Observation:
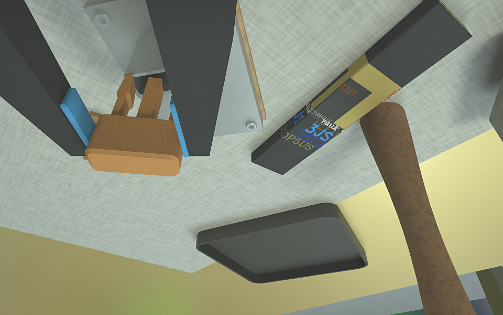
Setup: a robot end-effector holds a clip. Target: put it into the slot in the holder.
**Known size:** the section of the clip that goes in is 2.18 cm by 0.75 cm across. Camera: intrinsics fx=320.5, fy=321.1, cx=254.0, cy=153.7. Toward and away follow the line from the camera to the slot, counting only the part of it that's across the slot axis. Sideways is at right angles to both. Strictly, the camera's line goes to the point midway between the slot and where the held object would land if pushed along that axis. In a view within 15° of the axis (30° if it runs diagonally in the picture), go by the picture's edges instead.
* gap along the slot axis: 5.3 mm
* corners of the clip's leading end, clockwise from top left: (126, 73), (184, 79), (184, 96), (129, 90)
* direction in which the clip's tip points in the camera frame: [0.00, -0.79, 0.62]
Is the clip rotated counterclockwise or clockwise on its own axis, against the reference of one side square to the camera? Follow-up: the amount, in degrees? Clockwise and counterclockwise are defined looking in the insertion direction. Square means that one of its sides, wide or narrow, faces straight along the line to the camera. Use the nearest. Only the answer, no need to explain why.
17° counterclockwise
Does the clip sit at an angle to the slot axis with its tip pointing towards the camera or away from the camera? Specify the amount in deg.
0°
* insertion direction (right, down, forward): [0.00, -0.79, 0.62]
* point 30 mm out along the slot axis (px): (146, 143)
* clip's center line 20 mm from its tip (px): (144, 126)
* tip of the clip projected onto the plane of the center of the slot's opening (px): (159, 75)
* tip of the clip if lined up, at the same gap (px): (160, 91)
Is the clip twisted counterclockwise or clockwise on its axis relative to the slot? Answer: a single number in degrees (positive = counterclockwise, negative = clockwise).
-19
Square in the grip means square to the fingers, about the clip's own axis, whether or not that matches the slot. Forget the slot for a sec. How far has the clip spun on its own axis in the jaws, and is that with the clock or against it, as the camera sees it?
8 degrees with the clock
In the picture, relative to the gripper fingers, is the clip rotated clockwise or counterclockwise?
It's rotated clockwise.
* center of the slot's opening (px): (163, 82)
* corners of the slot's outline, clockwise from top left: (129, 78), (187, 67), (195, 86), (140, 95)
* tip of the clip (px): (156, 85)
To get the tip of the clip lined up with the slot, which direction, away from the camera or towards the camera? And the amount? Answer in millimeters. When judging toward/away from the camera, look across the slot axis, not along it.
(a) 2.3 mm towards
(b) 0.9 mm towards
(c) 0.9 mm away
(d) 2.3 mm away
d
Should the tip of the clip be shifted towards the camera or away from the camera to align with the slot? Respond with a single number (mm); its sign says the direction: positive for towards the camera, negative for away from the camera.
-2.3
